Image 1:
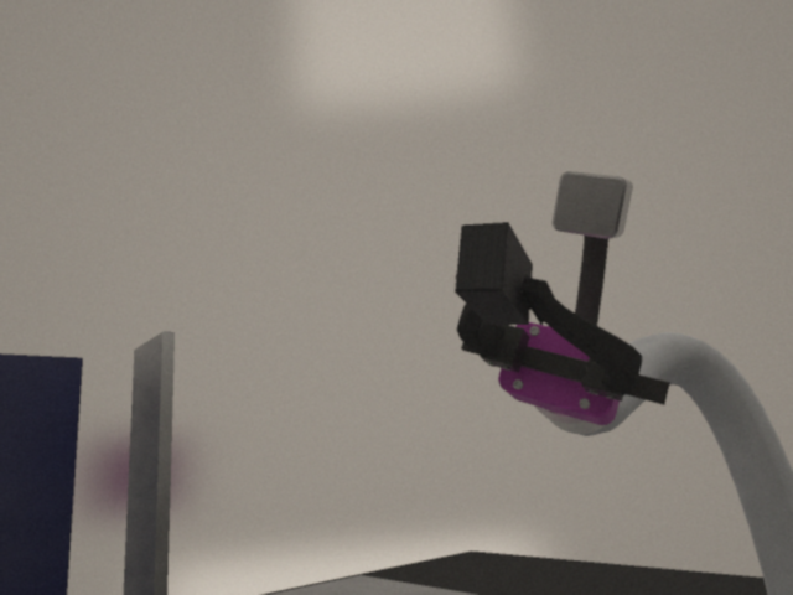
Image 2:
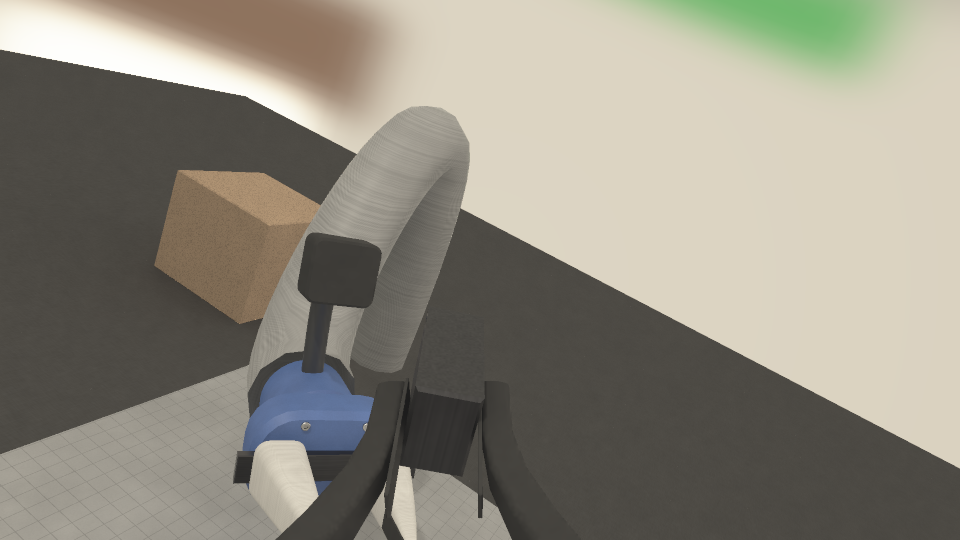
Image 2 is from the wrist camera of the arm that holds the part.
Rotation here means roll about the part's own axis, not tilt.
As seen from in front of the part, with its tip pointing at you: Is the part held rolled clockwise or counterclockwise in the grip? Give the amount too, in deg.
13 deg counterclockwise
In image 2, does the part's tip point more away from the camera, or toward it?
Away
